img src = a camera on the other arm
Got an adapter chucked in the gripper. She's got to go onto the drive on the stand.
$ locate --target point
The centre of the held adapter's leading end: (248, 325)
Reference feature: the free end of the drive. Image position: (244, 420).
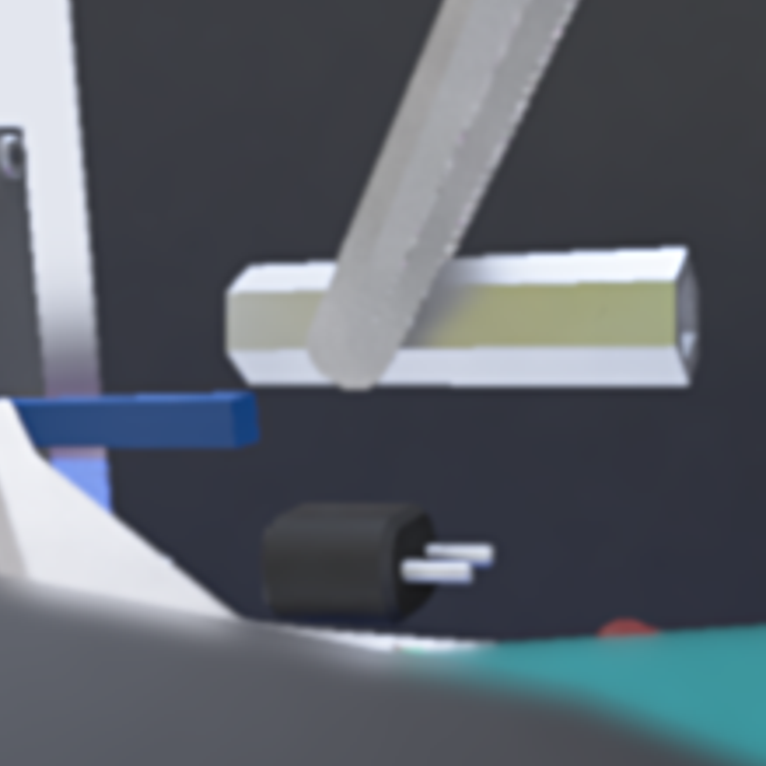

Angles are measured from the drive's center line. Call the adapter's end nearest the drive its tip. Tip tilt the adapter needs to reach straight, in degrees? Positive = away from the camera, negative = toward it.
+5°
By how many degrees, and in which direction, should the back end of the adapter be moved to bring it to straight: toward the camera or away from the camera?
5°, toward the camera
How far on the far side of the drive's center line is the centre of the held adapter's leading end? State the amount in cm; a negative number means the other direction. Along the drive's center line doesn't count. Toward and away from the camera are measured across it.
-1.6
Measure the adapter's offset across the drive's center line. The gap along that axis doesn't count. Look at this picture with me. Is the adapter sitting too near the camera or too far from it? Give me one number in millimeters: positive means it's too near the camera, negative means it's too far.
+16 mm
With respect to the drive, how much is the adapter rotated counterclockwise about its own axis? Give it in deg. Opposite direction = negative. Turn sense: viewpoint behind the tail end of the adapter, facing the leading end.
22
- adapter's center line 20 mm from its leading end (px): (411, 322)
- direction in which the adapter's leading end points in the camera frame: [-0.85, 0.04, 0.53]
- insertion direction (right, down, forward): [-0.80, 0.07, 0.60]
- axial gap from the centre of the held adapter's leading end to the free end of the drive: 1.1 cm
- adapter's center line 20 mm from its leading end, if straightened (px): (405, 316)
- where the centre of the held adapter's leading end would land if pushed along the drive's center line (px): (172, 329)
